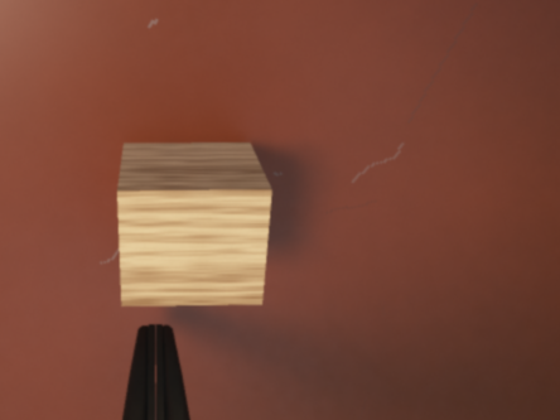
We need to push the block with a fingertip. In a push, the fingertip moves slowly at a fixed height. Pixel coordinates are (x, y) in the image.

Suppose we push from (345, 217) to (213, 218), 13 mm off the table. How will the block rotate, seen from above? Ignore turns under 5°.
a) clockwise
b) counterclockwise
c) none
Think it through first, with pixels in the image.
In the image, it goes mostly left.
The center of mass is at (189, 219).
The push's line passes through the center of mass.
Pushing left, through the center of mass, slides it with almost no turn.
Answer: c
